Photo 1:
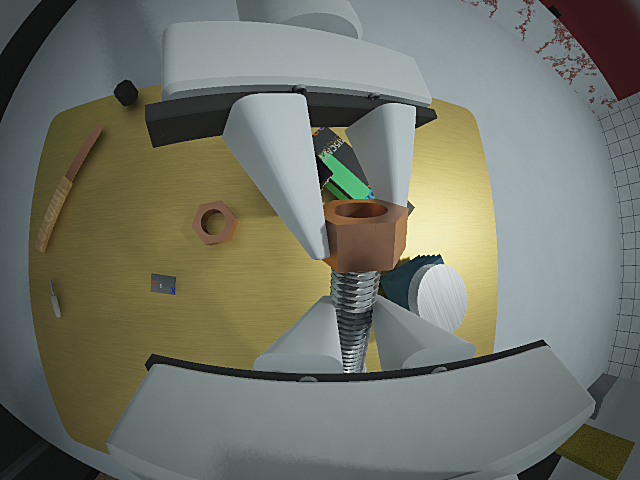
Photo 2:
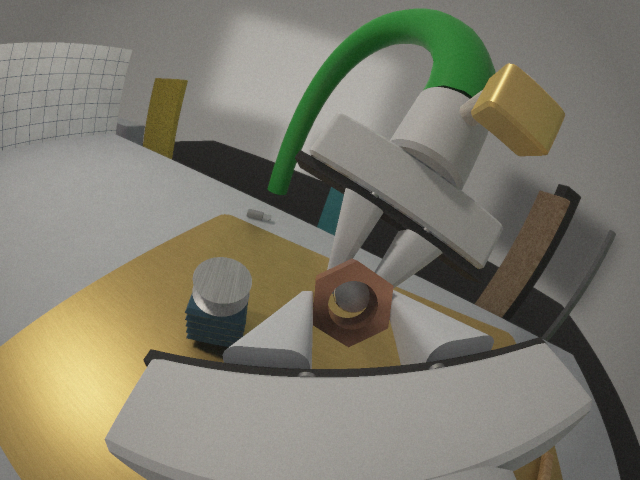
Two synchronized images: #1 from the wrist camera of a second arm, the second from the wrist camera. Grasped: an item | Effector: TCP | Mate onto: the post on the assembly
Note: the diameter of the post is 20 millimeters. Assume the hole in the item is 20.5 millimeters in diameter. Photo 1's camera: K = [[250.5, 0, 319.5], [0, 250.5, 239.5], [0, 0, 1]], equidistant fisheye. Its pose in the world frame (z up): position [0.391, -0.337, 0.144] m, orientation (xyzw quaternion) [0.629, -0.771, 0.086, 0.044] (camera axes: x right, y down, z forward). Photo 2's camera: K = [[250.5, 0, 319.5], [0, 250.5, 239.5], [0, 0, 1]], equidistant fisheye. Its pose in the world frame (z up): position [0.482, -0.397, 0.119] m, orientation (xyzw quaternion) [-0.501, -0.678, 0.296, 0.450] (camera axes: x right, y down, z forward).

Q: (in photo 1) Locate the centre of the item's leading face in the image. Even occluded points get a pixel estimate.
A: (360, 251)
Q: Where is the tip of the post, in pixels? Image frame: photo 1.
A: (356, 258)
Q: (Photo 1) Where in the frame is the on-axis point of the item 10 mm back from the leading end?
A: (360, 227)
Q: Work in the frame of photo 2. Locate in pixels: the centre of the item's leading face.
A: (348, 297)
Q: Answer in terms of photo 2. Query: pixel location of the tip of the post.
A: (353, 293)
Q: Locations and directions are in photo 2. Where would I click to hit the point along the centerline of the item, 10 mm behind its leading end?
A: (351, 301)
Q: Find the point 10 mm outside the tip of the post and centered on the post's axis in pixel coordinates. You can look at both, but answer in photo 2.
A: (356, 296)
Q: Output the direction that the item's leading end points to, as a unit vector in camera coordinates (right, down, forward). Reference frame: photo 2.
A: [-0.01, 0.02, 1.00]
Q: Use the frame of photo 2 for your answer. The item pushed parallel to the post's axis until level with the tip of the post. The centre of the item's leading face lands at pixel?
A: (348, 296)
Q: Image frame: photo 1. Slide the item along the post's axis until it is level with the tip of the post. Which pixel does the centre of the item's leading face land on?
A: (359, 254)
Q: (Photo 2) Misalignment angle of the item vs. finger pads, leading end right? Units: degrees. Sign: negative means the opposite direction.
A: 0
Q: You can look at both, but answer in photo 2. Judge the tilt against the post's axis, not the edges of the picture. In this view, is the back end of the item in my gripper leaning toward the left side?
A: No
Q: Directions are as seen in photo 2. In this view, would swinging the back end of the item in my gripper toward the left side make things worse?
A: No
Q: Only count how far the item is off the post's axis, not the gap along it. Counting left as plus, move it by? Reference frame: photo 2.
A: -2.8 mm
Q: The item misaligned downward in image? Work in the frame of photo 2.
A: Yes
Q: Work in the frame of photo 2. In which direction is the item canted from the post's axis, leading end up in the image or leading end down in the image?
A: Up
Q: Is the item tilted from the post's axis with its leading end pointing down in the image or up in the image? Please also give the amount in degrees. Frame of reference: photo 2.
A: 4° up
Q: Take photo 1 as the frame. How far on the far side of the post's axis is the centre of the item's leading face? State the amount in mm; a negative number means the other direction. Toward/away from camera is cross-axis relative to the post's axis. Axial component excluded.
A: 3.0
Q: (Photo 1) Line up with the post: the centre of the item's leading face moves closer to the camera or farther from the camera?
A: Closer
